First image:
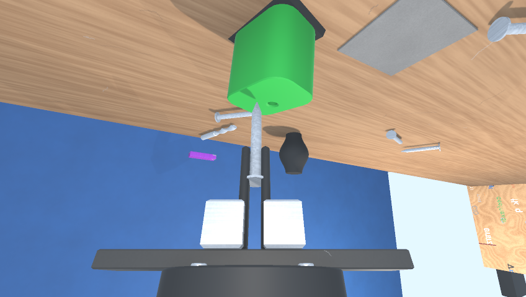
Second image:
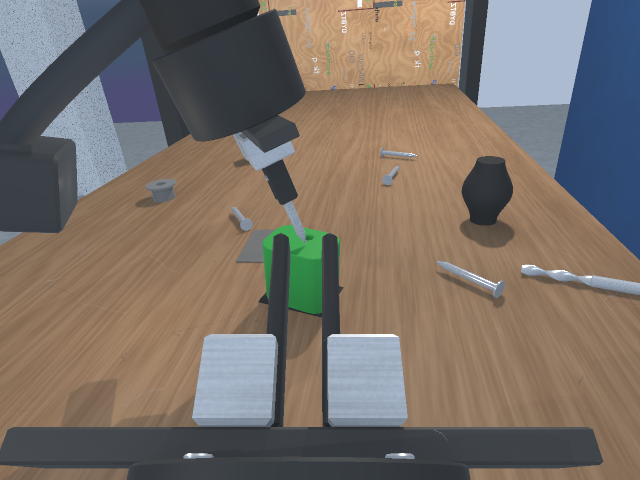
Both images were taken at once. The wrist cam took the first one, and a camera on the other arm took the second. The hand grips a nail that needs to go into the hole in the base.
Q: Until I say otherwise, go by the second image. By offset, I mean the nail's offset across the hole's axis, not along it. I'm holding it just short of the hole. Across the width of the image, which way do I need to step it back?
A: To the right.
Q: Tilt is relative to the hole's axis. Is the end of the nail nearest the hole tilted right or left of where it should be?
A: right
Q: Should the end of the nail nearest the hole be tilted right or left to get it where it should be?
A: left
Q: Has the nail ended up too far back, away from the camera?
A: No
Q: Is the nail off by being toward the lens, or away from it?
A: Toward the lens, 10 mm.
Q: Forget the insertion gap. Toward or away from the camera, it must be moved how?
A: Away from the camera
